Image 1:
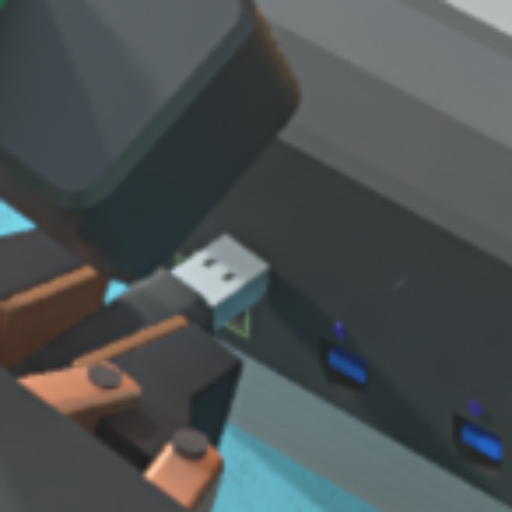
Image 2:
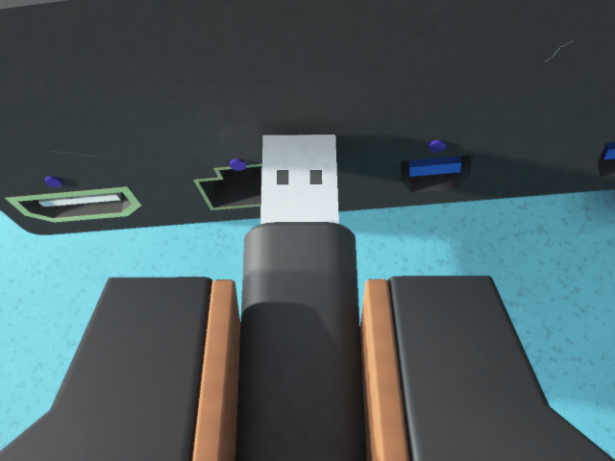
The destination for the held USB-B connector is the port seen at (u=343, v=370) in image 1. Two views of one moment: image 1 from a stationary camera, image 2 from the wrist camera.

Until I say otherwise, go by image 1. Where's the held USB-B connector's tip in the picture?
(246, 269)
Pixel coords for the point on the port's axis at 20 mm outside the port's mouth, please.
(240, 444)
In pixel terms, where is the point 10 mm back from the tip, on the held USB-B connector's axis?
(195, 304)
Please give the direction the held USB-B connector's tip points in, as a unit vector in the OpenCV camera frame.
[0.62, -0.54, 0.58]
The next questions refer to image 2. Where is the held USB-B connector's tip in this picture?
(299, 151)
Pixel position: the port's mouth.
(435, 175)
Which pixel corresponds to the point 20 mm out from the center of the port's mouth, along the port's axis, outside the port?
(453, 326)
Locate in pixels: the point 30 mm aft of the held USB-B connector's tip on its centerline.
(300, 417)
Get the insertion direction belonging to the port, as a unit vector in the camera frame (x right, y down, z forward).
[-0.01, -0.89, 0.45]
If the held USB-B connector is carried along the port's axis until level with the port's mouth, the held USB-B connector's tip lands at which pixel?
(299, 143)
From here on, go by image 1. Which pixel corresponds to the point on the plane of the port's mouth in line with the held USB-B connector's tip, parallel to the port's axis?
(253, 264)
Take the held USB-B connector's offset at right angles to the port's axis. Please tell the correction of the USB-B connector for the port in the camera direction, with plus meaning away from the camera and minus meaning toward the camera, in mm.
-2.9 mm
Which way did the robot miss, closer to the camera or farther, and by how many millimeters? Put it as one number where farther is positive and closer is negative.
+2.9 mm
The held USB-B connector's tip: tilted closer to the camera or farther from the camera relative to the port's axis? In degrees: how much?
0°
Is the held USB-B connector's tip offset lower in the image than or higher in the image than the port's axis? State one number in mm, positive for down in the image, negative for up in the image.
-18.5
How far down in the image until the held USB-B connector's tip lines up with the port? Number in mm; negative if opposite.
+18.5
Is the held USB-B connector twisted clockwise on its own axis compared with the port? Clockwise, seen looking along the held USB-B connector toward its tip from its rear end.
yes
